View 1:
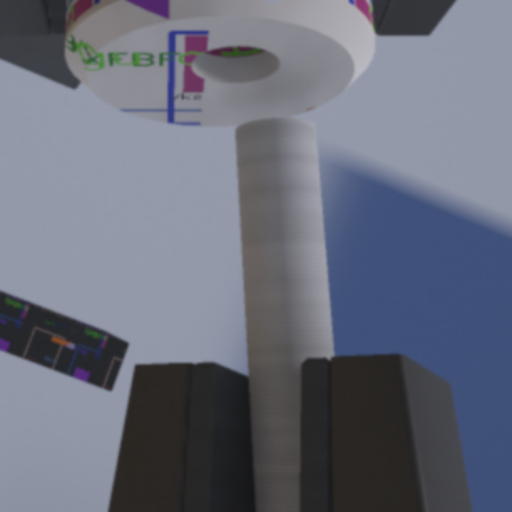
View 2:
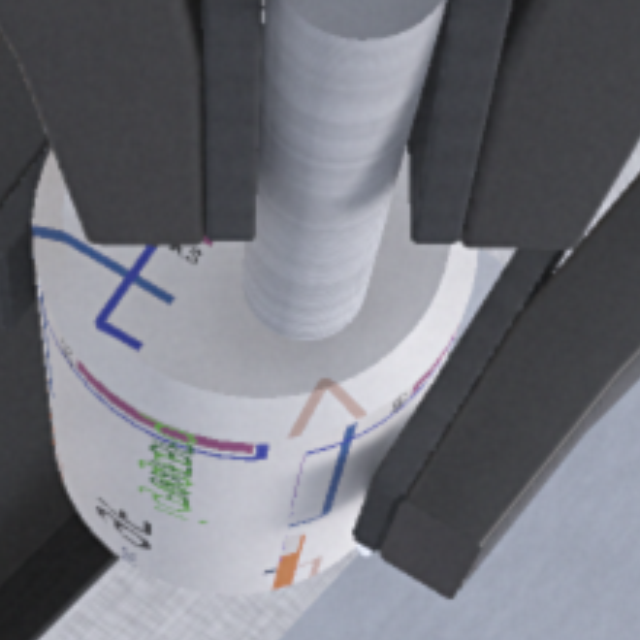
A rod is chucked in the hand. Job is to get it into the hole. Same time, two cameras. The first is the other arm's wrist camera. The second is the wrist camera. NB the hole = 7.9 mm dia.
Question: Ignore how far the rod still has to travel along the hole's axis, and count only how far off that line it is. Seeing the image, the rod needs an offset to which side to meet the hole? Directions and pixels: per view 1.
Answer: The left

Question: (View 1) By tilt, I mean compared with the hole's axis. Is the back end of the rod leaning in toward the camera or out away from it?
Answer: away

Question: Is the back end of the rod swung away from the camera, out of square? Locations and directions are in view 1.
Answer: Yes

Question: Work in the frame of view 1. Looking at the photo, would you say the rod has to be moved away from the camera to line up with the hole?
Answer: No

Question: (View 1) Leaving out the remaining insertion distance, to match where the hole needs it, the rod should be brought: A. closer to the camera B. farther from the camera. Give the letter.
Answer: A

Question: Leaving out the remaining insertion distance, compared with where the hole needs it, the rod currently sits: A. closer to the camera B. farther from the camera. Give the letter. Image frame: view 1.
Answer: B
